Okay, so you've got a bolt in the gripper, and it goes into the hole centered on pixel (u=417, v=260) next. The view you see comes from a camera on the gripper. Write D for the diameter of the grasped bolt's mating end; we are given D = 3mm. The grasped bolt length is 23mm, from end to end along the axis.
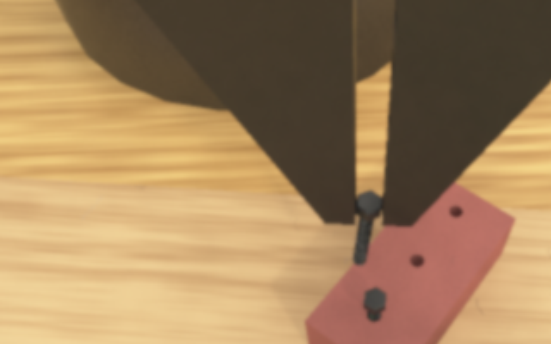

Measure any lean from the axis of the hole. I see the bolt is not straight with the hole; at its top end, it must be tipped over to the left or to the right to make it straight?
It must be tipped to the left.

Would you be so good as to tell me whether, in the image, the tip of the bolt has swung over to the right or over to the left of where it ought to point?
It has swung 4.2° over to the left.

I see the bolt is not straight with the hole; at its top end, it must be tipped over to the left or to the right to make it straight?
It must be tipped to the left.

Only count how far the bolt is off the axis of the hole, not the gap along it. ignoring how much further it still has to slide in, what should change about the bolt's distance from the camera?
make it farther

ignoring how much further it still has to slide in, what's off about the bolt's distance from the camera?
it's too close

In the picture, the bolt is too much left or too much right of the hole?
Too much left
